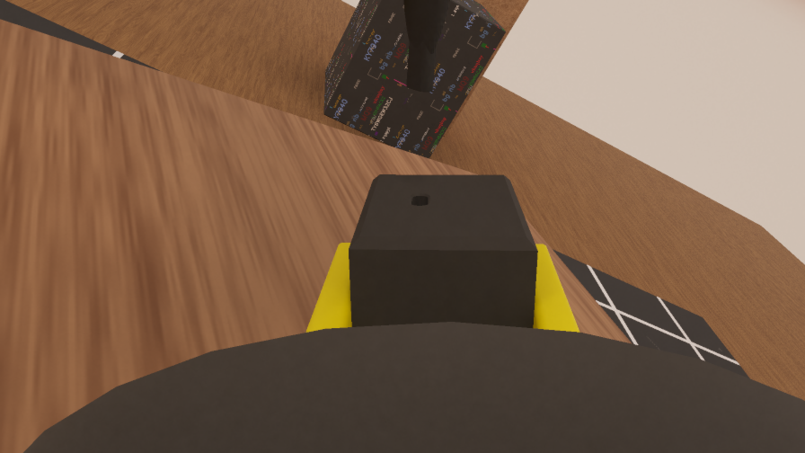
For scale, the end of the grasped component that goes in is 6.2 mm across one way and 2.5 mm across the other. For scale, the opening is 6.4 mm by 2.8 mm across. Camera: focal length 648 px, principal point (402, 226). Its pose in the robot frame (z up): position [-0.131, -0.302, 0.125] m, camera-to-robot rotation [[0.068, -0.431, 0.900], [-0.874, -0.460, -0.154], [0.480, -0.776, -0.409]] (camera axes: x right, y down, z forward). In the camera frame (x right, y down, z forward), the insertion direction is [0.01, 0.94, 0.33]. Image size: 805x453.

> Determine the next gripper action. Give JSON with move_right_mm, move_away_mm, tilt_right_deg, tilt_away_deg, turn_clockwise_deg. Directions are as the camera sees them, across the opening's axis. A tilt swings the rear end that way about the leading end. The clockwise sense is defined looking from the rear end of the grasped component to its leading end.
{"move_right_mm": 0.0, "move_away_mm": 0.0, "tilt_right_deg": -4, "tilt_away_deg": 0, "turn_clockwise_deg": 31}

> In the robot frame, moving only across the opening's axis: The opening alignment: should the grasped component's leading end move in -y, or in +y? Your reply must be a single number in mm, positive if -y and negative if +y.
0.0

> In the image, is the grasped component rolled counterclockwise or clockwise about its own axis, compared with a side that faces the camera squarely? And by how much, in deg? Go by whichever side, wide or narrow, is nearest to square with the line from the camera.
Counterclockwise, 30°

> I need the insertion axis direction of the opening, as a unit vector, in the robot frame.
[-0.10, -0.50, -0.86]

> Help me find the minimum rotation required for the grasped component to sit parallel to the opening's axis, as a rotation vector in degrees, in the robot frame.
[-4, 0, 1]

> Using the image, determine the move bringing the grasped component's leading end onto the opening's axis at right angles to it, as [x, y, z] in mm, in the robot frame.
[0.0, 0.0, 0.0]
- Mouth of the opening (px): (419, 199)
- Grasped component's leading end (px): (419, 89)
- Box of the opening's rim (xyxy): [411, 194, 428, 205]

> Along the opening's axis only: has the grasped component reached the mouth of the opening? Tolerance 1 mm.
No
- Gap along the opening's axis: 18.6 mm
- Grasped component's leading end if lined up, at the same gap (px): (419, 89)
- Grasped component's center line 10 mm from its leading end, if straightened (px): (419, 24)
